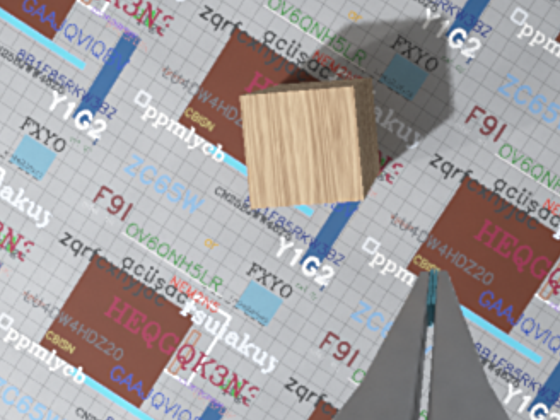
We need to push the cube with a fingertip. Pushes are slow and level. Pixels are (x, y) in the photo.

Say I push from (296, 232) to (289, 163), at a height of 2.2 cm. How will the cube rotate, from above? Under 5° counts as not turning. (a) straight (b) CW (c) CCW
b
